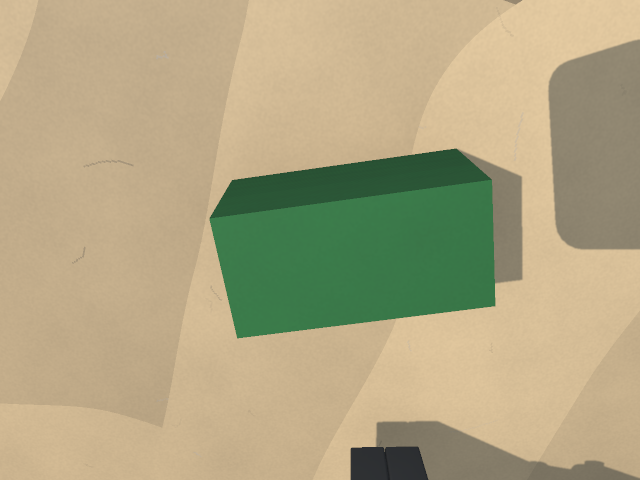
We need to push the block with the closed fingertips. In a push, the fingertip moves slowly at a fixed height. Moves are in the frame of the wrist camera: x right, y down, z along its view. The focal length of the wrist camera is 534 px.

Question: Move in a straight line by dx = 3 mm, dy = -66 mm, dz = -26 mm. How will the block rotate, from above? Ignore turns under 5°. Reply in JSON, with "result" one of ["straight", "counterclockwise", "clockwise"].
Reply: {"result": "counterclockwise"}

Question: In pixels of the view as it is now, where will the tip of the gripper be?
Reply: [412, 208]

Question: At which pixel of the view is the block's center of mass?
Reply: [353, 238]

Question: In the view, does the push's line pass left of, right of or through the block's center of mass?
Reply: Right of it
